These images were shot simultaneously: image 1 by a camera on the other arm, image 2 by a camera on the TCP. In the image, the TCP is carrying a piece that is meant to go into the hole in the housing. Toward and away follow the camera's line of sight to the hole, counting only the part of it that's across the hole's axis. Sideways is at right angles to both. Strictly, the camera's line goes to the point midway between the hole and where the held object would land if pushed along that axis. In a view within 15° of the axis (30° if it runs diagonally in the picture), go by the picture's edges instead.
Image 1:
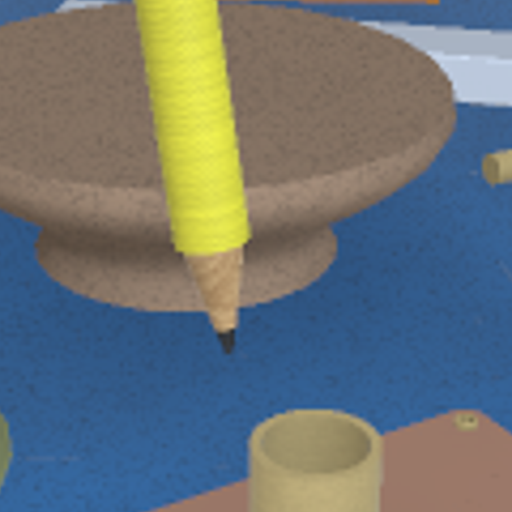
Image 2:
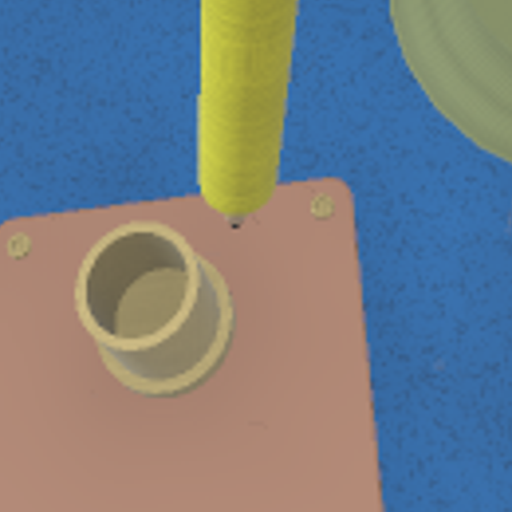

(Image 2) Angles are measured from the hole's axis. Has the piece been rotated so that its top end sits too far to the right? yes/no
yes
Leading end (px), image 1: (229,353)
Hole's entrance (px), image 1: (316,443)
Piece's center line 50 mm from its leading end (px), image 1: (179,22)
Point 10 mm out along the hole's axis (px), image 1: (318,383)
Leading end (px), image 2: (235,224)
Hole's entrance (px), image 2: (137,284)
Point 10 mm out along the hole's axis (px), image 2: (123,267)
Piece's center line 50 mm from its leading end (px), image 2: (244,74)
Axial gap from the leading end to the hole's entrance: 8.2 mm
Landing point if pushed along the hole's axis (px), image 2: (242,239)
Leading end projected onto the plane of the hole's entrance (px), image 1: (229,401)
